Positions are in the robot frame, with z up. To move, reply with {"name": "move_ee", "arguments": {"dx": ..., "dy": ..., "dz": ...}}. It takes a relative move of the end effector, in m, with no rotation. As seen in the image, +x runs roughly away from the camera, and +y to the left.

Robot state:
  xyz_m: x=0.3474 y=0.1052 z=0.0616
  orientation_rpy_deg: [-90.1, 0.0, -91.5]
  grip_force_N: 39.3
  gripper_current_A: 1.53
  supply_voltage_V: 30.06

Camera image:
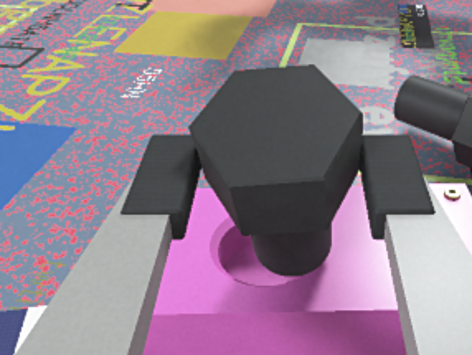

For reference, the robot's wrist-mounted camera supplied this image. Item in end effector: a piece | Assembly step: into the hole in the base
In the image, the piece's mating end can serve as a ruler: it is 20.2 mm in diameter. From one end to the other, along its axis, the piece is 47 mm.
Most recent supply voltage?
30.06 V

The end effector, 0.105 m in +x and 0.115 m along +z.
{"name": "move_ee", "arguments": {"dx": 0.1050, "dy": 0.0000, "dz": 0.1150}}

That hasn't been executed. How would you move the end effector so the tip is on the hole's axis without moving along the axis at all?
{"name": "move_ee", "arguments": {"dx": 0.0026, "dy": 0.0067, "dz": 0.0000}}
